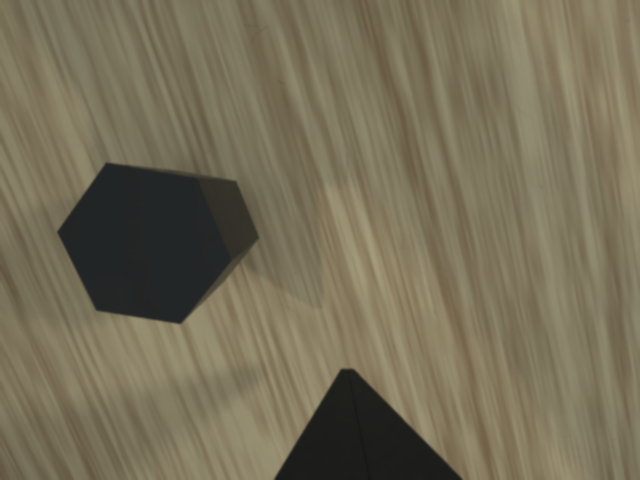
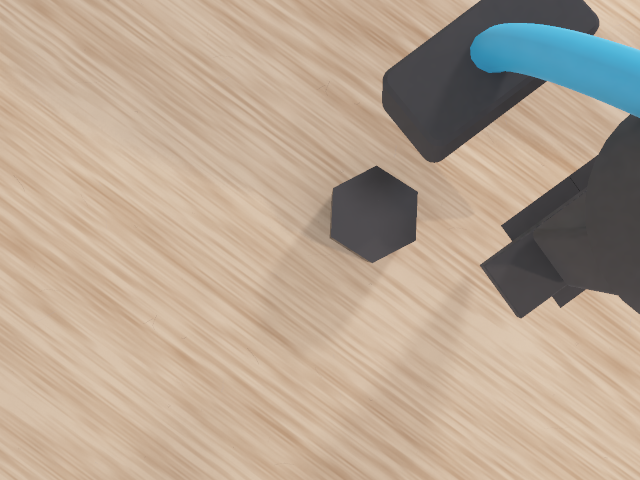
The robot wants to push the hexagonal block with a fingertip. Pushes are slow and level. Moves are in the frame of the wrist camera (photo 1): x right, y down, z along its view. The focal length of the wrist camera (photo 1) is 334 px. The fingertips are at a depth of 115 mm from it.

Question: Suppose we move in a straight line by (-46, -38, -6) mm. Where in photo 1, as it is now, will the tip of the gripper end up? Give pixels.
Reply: (206, 266)

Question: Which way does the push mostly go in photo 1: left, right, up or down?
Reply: left

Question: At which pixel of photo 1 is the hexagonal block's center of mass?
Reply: (177, 235)

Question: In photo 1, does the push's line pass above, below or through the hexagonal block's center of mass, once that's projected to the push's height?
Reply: Through it

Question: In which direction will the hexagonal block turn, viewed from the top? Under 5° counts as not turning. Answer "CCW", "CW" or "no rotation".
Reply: no rotation
